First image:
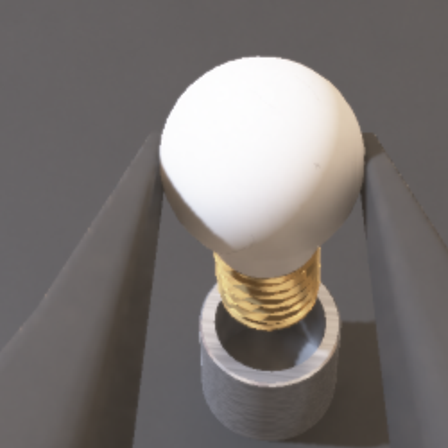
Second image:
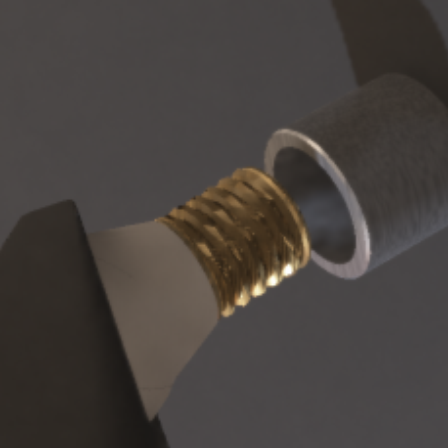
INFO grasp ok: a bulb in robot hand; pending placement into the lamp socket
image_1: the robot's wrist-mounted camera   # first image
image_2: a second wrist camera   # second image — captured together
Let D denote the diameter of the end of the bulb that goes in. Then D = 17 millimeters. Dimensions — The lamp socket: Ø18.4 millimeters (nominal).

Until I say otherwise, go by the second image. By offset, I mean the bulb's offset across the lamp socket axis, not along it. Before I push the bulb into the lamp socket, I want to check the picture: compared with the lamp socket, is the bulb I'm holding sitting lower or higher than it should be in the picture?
higher
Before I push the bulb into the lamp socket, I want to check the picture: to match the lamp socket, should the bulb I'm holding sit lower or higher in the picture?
lower
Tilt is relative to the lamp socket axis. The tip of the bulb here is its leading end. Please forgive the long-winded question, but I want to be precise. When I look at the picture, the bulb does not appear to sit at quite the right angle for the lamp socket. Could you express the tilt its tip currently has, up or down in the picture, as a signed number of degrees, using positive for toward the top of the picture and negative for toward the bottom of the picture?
+3°
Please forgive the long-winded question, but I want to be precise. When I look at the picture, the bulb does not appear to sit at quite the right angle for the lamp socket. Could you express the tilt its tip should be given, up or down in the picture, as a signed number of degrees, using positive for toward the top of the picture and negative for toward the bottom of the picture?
-3°
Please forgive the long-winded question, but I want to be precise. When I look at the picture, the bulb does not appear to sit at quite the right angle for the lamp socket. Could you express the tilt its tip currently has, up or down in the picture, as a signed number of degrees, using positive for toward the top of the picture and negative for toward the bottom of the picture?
+3°
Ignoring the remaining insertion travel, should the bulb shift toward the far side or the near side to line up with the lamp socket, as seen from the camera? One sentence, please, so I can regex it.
It should shift toward the near side.
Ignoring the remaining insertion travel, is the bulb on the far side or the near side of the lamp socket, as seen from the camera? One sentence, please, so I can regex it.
It is on the far side.
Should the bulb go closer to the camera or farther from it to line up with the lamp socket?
Closer
